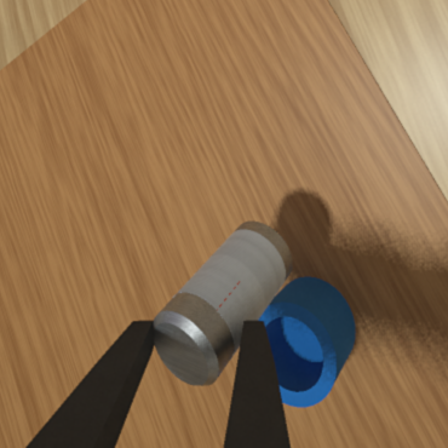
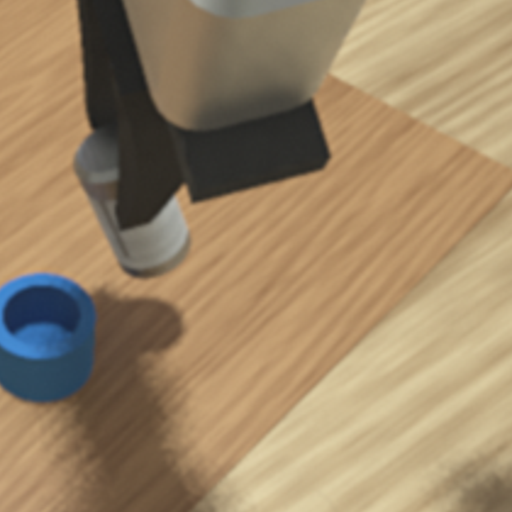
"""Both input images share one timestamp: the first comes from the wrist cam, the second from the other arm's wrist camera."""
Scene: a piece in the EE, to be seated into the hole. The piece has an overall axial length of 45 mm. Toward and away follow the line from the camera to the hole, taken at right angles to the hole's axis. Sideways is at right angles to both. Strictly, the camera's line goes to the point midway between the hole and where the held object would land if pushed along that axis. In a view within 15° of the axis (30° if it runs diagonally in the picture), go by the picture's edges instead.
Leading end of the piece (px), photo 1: (265, 247)
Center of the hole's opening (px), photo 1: (290, 353)
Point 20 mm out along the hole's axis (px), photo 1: (266, 386)
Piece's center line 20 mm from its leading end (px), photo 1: (233, 288)
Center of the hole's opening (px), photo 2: (41, 314)
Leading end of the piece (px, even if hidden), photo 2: (156, 253)
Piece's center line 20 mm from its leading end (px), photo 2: (137, 209)
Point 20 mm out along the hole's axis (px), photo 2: (40, 272)
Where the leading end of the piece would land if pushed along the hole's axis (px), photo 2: (153, 275)
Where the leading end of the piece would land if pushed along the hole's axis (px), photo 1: (278, 238)
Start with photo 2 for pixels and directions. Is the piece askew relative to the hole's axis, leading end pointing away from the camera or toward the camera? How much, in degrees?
0°
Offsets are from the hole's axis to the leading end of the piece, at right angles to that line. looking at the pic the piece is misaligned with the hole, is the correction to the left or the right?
to the left
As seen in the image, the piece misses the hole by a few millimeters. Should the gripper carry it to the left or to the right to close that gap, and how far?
To the left, 35.2 mm
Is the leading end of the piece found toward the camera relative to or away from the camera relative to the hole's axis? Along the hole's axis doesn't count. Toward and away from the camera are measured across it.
Away
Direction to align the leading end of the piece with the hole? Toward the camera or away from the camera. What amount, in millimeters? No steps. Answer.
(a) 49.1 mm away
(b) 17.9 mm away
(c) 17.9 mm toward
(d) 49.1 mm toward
c
